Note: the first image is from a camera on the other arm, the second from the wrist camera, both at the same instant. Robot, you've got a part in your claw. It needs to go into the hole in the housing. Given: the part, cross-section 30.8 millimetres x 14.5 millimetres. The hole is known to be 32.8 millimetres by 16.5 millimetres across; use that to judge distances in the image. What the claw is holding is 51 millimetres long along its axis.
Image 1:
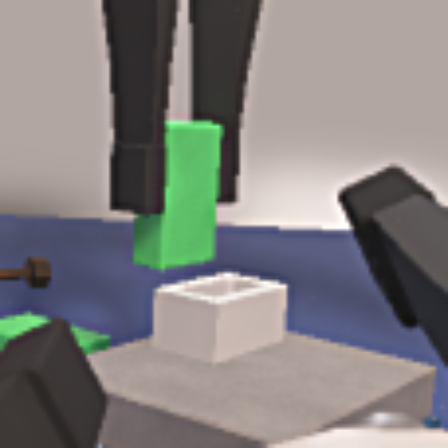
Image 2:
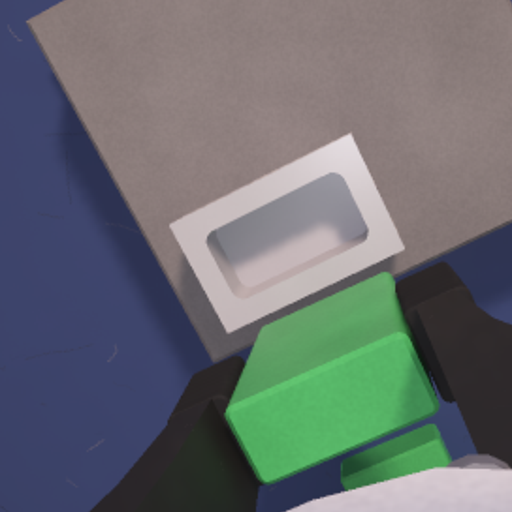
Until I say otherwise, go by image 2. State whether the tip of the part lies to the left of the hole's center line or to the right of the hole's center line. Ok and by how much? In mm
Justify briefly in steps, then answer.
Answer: Leading end at [336, 328], hole at [287, 237]
Gap along the axis ≈ 5.5 mm
Pushed straight in, it lands at [337, 322]
Its miss has a component of 49.5 px right
Scale that way ≈ 4.6 px/mm
Offset = 49.5 / 4.6 = 10.8 mm
Answer: 10.8 mm right

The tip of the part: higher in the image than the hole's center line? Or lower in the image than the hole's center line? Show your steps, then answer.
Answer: Leading end at [336, 328], hole at [287, 237]
Gap along the axis ≈ 5.5 mm
Pushed straight in, it lands at [337, 322]
Its miss has a component of 85.3 px toward the bottom of the picture
Scale that way ≈ 4.51 px/mm
Offset = 85.3 / 4.51 = 18.9 mm
Answer: lower
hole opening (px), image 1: [223, 286]
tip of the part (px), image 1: [173, 262]
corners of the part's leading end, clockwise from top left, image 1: [133, 264], [185, 255], [211, 260], [161, 270]
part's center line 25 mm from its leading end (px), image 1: [177, 194]
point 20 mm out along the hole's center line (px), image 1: [226, 231]
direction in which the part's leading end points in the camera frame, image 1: [-0.06, 0.98, 0.19]
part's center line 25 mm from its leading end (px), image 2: [334, 363]
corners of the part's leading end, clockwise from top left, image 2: [262, 330], [386, 274], [411, 327], [288, 381]
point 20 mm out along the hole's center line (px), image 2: [279, 251]
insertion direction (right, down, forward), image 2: [0.02, -0.25, 0.97]
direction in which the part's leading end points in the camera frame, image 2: [0.02, -0.25, 0.97]
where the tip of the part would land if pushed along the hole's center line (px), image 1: [172, 277]
